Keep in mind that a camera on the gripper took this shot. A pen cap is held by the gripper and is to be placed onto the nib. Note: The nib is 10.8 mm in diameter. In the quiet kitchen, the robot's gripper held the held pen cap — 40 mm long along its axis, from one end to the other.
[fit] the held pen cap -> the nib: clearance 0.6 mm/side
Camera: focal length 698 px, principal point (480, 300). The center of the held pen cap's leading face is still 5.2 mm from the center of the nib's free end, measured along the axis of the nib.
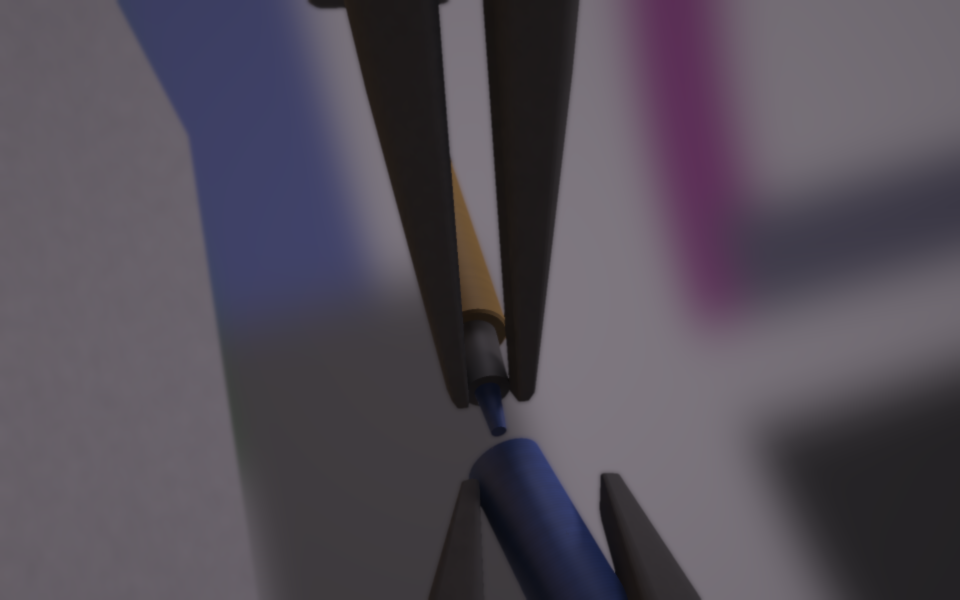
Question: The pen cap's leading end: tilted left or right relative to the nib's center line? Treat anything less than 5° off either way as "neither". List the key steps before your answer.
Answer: Leading end at (503, 463)
20 mm back along its center line: (551, 552)
If it were straight, that would be at (530, 560)
The difference has a component of 22.6 px right
At about 5.76 px/mm, that's 22.6 / 5.76 = 3.9 mm
Its back end leans asin(3.9 / 20) = 11° that way, so its leading end points left
Final answer: Left
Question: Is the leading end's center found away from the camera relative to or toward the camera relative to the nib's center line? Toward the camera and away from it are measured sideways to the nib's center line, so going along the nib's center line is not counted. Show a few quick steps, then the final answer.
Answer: Leading end at (503, 463), nib at (498, 431)
Gap along the axis ≈ 5.2 mm
Pushed straight on, it lands at (497, 441)
Its miss has a component of 9.3 px away from the camera
Scale that way ≈ 2.92 px/mm
Offset = 9.3 / 2.92 = 3.2 mm
Final answer: Away
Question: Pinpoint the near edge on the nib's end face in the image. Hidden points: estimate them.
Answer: (497, 427)
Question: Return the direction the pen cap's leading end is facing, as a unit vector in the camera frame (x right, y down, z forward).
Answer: [-0.39, -0.61, 0.69]
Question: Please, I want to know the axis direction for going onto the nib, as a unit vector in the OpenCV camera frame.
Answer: [-0.21, -0.67, 0.71]
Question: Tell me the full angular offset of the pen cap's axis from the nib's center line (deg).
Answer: 11°
